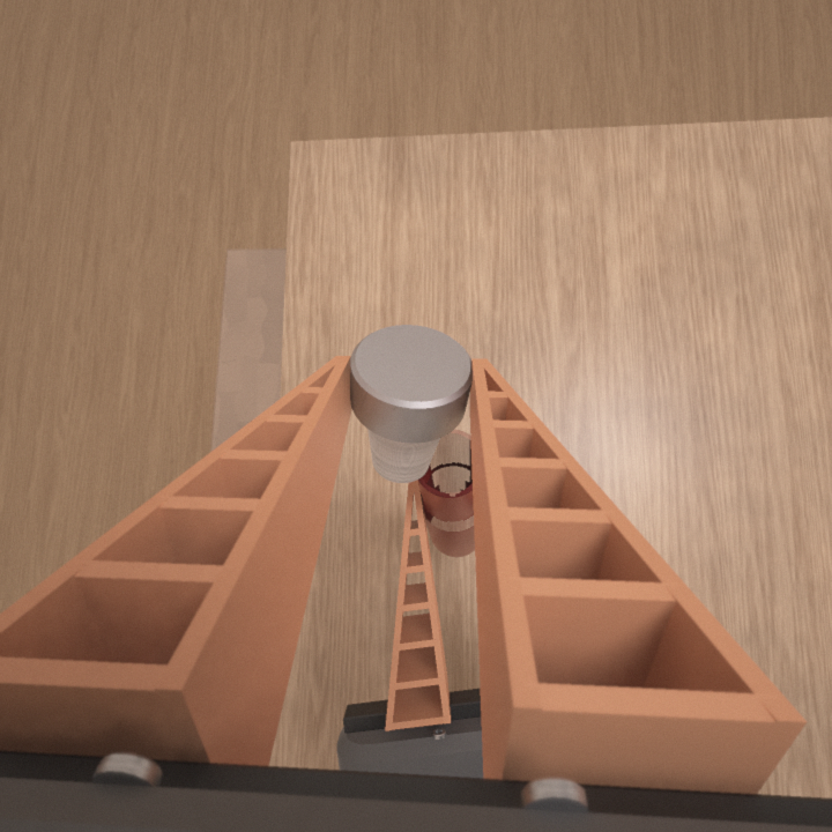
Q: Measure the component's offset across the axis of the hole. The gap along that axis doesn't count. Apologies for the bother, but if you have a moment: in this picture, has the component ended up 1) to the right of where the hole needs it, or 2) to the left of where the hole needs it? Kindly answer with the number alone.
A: 2
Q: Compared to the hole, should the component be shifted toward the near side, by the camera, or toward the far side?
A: Toward the far side, 5.4 mm.
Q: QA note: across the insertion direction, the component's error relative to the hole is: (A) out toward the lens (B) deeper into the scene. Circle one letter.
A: A
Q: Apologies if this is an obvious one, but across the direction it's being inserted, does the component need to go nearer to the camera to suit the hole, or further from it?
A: further
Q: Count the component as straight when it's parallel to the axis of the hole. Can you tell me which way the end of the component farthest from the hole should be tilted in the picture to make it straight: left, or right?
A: Left
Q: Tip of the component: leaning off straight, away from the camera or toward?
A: Toward
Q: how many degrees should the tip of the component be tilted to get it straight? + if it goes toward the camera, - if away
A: -18°
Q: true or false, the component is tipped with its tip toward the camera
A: true
